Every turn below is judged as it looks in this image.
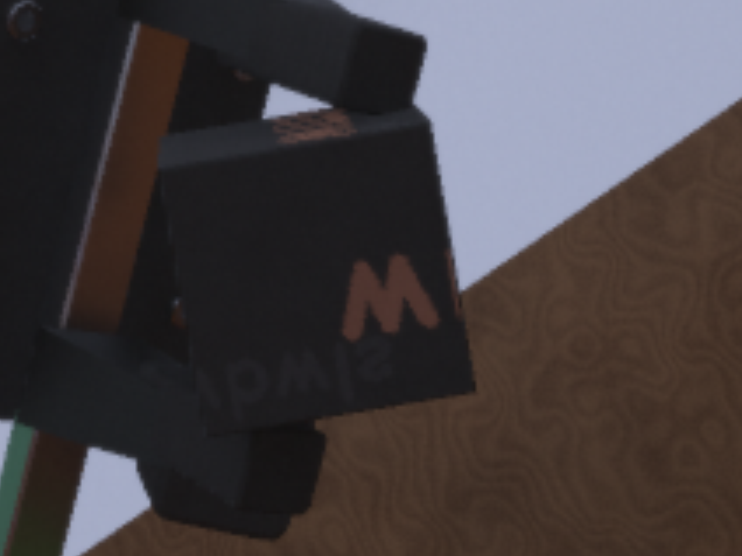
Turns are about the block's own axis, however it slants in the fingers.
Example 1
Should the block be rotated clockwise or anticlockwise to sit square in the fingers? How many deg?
24° clockwise

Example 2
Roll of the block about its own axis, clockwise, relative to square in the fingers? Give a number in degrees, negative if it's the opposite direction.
-24
